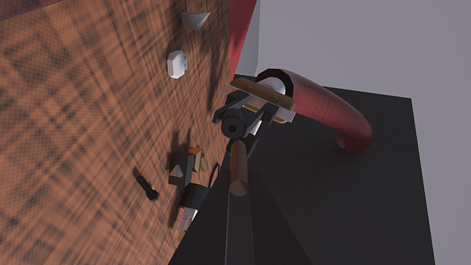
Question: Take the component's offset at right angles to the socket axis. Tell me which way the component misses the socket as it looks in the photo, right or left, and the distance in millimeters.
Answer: Right, 4.7 millimeters
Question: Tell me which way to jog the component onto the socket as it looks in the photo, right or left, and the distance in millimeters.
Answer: Left, 4.7 millimeters
